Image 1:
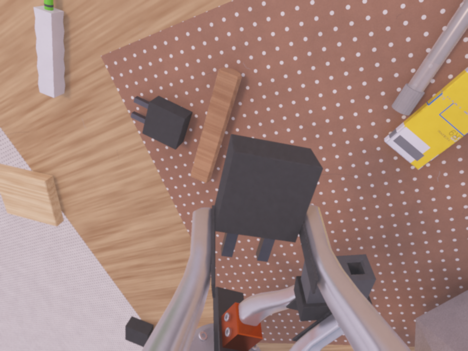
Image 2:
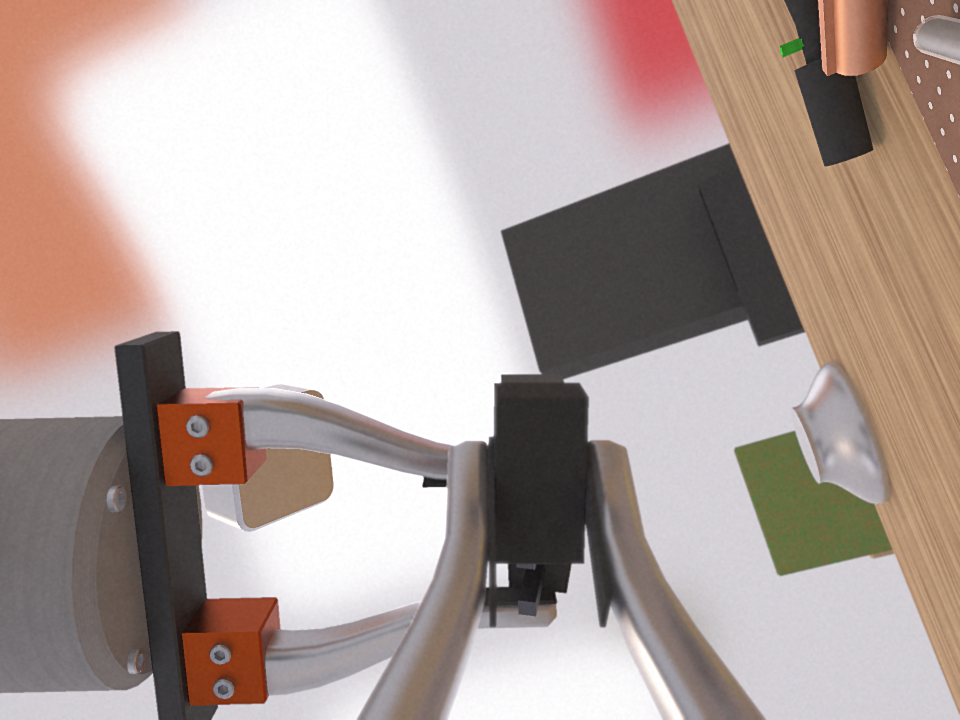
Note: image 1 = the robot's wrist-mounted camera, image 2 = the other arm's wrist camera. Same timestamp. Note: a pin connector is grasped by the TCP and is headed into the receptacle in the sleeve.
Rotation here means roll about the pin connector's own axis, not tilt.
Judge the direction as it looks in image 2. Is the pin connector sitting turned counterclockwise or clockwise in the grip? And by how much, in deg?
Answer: 2 degrees clockwise

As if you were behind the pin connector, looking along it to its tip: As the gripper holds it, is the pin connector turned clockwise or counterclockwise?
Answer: Counterclockwise

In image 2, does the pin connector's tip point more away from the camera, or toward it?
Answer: Toward
